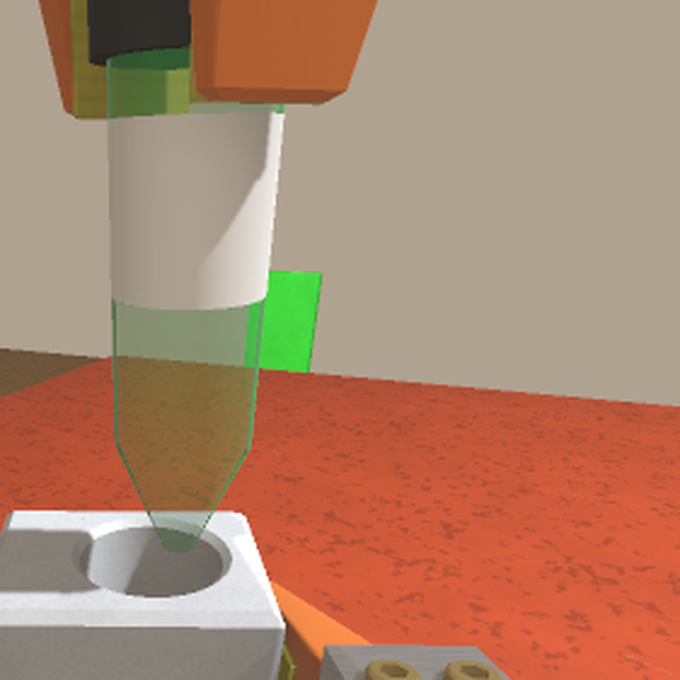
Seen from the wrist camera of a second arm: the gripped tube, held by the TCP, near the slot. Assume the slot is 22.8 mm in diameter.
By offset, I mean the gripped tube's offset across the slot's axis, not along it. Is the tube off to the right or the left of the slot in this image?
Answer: The right

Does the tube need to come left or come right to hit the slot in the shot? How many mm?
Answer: Left, 4.1 mm

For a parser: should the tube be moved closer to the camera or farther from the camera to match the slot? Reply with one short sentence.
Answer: It should be moved farther from the camera.

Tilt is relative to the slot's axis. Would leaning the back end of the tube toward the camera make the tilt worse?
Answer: Yes
